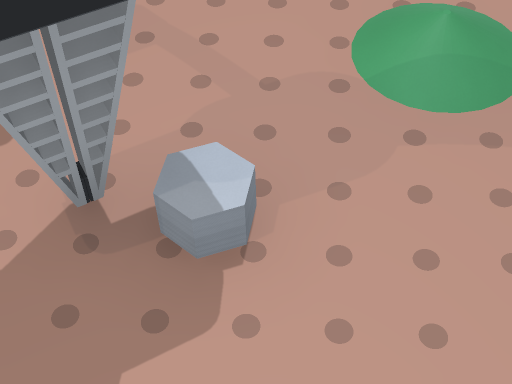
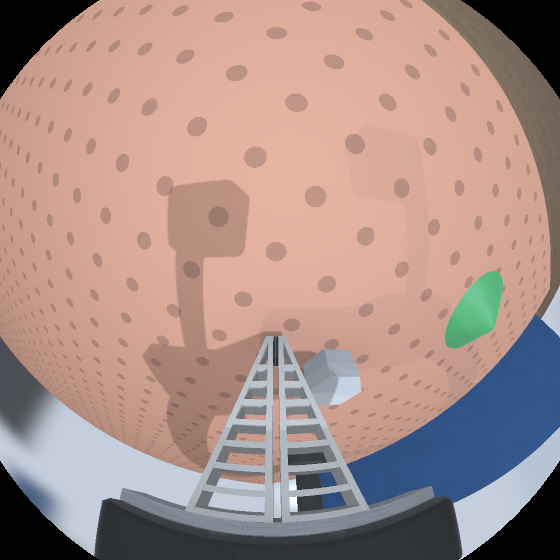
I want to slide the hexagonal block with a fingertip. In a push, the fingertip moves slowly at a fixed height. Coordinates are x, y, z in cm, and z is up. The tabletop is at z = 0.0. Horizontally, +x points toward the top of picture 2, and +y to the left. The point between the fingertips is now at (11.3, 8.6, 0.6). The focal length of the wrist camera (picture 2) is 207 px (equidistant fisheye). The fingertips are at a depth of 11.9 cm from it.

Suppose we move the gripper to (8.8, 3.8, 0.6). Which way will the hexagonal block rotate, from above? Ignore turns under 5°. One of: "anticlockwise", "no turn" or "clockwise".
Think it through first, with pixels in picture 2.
The push goes from (275, 341) to (344, 364).
In picture 2, it goes mostly right.
The center of mass is at (332, 378). Projected to the push's height, it's at (330, 371).
The push's line passes above the center of mass.
Pushing right, above the center of mass, turns it clockwise.
Answer: clockwise

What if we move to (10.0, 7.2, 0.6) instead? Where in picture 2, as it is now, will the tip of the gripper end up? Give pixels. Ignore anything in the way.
(297, 355)
